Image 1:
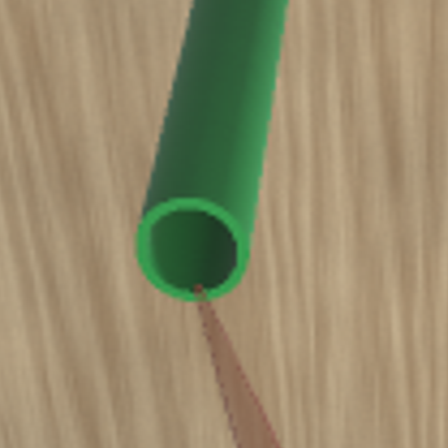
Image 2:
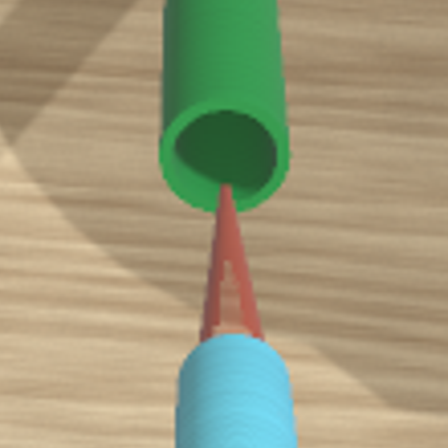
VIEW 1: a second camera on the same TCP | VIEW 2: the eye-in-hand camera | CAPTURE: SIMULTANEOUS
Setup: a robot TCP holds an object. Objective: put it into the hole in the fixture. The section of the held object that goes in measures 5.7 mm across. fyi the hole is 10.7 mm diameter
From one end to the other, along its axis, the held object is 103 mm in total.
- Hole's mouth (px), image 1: (192,250)
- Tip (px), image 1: (197,288)
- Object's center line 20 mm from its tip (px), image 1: (229,371)
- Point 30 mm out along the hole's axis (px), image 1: (165,386)
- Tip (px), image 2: (225,190)
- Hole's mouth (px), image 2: (224,157)
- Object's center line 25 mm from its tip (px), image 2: (228,265)
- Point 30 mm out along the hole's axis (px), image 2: (229,322)
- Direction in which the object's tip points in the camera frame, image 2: [0.00, -0.33, 0.95]
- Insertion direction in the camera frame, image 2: [0.00, -0.56, 0.83]
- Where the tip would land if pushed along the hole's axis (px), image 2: (223,143)
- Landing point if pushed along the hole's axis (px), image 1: (205,248)

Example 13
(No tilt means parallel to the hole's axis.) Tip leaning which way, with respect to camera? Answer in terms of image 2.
Away from the camera.

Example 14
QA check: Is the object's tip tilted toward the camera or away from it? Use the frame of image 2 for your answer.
The tip is tilted 15° away from the camera.

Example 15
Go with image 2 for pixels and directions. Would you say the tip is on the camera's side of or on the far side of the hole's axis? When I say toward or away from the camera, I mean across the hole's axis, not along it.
Camera's side

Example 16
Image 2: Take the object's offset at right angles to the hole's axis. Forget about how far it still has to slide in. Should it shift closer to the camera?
No

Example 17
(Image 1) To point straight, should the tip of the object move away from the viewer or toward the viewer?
toward
